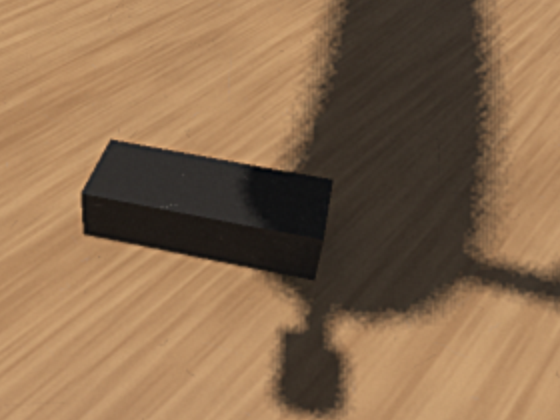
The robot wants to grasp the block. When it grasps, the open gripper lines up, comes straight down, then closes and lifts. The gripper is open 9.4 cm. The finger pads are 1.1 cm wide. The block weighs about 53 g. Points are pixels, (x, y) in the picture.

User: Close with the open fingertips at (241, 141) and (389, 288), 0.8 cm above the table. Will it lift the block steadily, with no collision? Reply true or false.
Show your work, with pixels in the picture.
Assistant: Way in: clear.
The fingers overlap it by 1.2 cm from their tips.
They meet a corner or a slope.
That's too steep for friction to hold.
Answer: false
